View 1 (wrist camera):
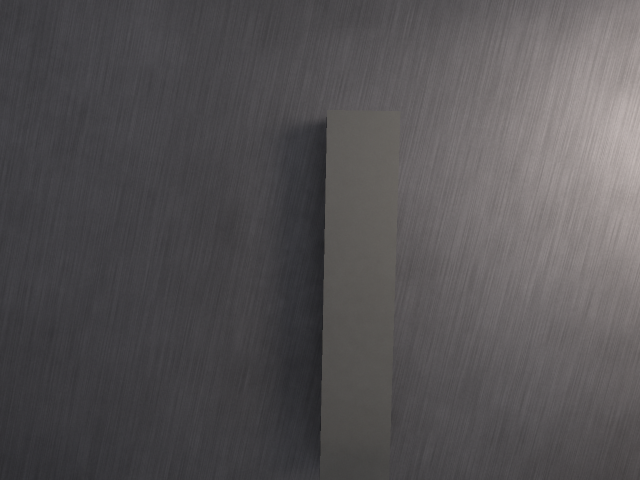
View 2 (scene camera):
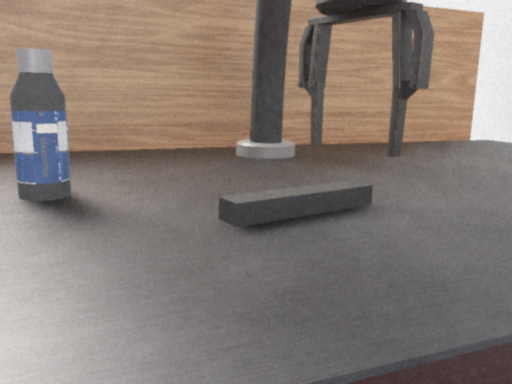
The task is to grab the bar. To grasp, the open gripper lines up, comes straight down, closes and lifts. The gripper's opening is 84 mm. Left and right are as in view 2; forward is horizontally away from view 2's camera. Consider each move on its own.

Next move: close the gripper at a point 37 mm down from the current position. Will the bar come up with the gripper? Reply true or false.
true

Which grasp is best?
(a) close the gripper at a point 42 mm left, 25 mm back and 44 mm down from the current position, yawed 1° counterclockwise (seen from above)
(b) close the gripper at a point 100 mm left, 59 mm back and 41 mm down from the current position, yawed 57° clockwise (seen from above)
(a)

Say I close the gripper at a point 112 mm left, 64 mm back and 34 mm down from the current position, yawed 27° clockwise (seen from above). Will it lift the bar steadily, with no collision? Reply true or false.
false

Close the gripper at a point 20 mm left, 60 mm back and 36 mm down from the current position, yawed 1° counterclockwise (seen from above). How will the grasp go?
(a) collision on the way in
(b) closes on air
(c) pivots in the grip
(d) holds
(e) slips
a

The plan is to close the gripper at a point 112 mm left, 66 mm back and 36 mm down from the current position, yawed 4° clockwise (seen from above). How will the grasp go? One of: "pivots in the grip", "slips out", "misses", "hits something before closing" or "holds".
misses

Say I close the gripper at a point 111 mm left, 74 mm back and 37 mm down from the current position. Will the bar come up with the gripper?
No

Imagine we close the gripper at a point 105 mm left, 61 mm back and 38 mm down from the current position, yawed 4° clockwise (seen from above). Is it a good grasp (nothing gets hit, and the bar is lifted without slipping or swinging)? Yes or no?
Yes

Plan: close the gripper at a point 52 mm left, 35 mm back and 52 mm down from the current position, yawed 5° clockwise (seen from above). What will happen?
A finger hits the table on the way in.

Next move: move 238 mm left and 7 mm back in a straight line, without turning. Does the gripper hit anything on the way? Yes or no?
Yes
